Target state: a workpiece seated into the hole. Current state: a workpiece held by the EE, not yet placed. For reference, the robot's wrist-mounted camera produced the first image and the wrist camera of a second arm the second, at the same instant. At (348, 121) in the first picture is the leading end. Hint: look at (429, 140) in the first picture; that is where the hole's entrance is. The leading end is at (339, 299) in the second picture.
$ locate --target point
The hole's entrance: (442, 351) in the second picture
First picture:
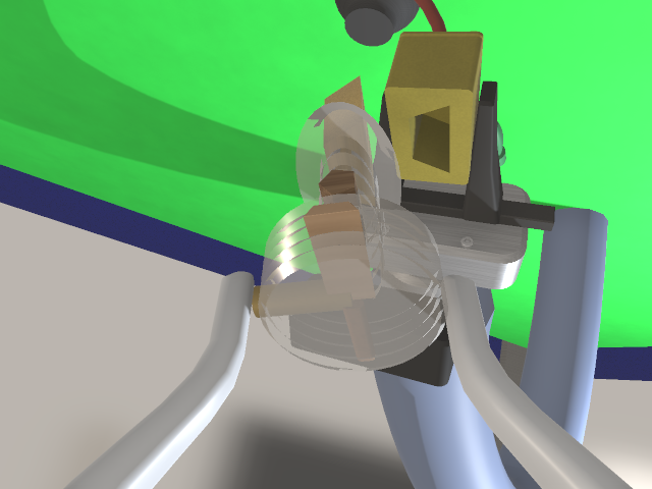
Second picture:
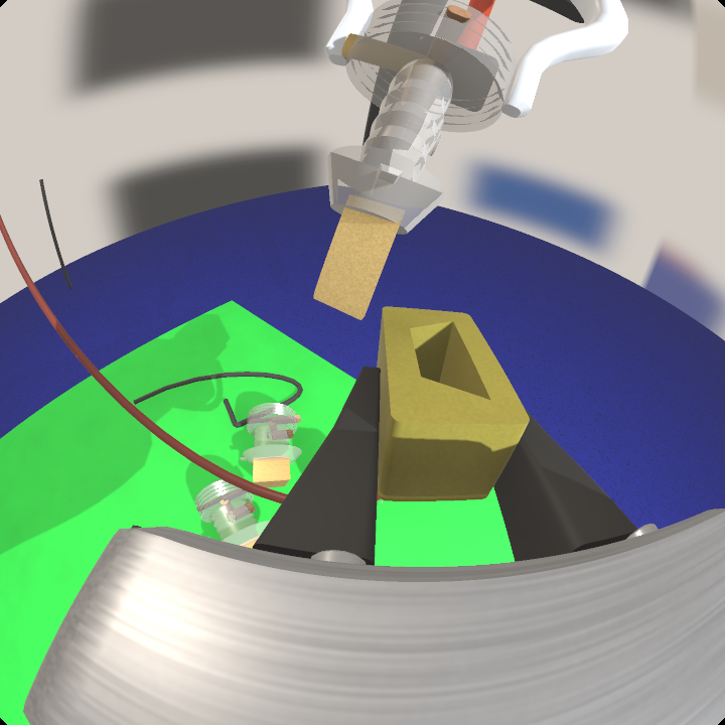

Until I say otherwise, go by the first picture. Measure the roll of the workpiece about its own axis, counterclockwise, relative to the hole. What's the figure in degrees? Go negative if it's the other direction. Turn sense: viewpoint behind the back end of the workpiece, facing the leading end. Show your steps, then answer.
Across its leading end, its midline runs from (331, 123) to (365, 118)
Matched to the hole, that would run from (331, 123) to (365, 118)
So it's rolled about 0°
Answer: 0
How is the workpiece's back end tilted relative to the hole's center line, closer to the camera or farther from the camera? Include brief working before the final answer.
If it were straight, the workpiece would be seen about 51° from end-on
It's seen about 34° from end-on
Its back end leans 51 - 34 = 17° closer to the camera, so its leading end points farther from the camera
Answer: Closer
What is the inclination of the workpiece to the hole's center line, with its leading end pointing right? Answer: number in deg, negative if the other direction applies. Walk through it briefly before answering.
Leading end at (348, 121)
50 mm back along its center line: (351, 238)
If it were straight, that would be at (304, 260)
The difference has a component of 42.1 px right
At about 3.82 px/mm, that's 42.1 / 3.82 = 11.0 mm
Its back end leans asin(11.0 / 50) = 13° that way, so its leading end points left
Answer: -13
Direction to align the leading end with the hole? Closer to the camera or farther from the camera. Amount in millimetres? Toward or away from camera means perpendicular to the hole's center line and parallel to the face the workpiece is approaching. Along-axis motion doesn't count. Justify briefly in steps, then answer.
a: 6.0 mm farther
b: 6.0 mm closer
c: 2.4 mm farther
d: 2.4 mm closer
The first picture: leading end at (348, 121), hole at (429, 140)
The second picture: leading end at (339, 299), hole at (442, 351)
Let g be the gap along the axis, d the offset away from the first picture's camera, and s the offset to the right in the first picture
s ≈ -27.0 mm
In the first picture it looks -1.6 mm out along the axis: 0.77 g + 0.63 d + 0.07 s = -1.6
In the second picture it looks 7.3 mm out along the axis: 0.87 g - 0.49 d + 0.01 s = 7.3
Solving: g = 5.3 mm, d = -6.0 mm
Answer: a
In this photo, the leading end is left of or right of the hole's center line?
Left
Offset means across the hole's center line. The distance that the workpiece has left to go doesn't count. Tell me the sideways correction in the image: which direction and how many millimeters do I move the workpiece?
Right, 27.0 mm
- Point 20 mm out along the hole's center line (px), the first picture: (418, 190)
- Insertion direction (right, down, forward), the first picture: [0.26, -0.87, 0.42]
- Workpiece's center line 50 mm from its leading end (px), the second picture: (409, 118)
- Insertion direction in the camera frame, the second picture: [-0.06, 0.83, 0.55]
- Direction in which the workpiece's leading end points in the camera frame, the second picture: [-0.35, 0.88, 0.33]
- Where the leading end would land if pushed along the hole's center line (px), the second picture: (338, 318)
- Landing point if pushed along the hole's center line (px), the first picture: (352, 108)
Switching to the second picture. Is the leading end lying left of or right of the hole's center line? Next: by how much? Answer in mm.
Left, 25.5 mm
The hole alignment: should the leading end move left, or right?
Right
